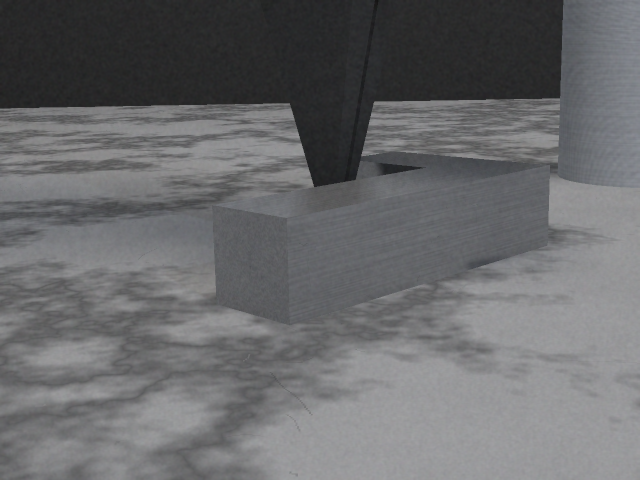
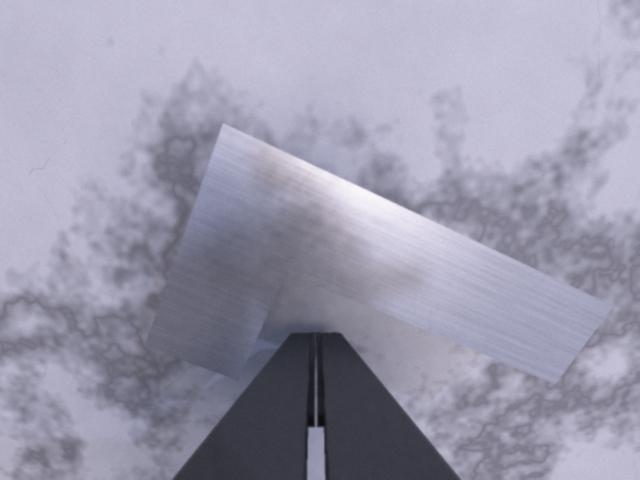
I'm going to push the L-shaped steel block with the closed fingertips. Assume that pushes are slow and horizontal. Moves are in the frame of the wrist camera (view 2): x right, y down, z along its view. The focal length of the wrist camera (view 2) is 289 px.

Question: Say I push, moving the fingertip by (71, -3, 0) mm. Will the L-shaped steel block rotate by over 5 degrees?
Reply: Yes
